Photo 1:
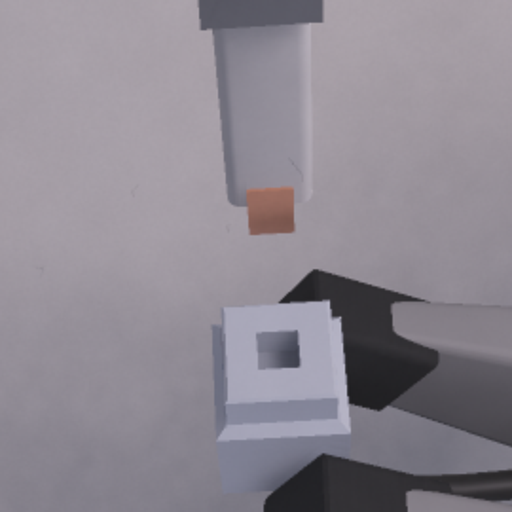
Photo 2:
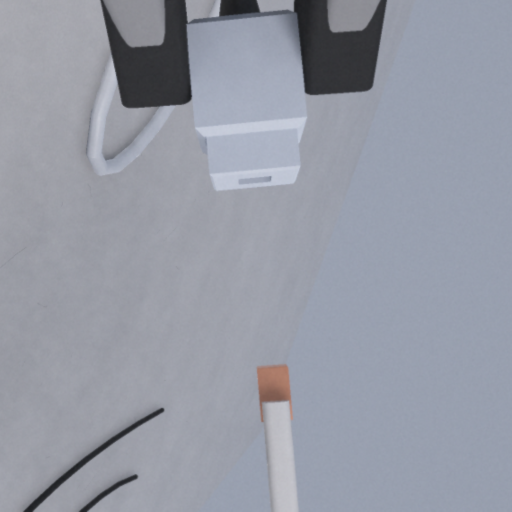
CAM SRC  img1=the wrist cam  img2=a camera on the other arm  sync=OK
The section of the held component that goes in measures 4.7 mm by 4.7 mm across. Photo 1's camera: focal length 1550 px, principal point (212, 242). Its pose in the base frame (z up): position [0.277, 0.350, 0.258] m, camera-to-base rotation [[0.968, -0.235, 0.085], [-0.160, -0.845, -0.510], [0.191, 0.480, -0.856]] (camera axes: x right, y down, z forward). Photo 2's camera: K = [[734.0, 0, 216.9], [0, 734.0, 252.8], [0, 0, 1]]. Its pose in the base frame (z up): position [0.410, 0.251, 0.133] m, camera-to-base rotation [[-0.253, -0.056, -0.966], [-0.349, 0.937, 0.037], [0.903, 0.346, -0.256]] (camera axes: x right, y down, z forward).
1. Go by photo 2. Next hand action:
It's lined up and straight, so slide it straight in.
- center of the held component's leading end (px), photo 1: (270, 216)
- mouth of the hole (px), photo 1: (278, 349)
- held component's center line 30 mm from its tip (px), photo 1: (261, 26)
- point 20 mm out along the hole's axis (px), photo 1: (273, 261)
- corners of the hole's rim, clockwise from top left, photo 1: (256, 332), (298, 330), (300, 367), (258, 369)
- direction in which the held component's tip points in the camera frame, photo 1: [0.06, 0.55, 0.83]
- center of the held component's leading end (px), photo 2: (272, 366)
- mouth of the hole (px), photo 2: (254, 180)
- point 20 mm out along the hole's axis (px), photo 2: (266, 308)
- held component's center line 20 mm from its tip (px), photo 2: (283, 498)
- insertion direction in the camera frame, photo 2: [-0.09, -0.99, 0.08]
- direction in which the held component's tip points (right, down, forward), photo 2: [-0.08, -0.99, 0.08]
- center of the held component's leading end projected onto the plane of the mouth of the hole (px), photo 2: (254, 180)
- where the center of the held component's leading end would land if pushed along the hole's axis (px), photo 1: (277, 349)
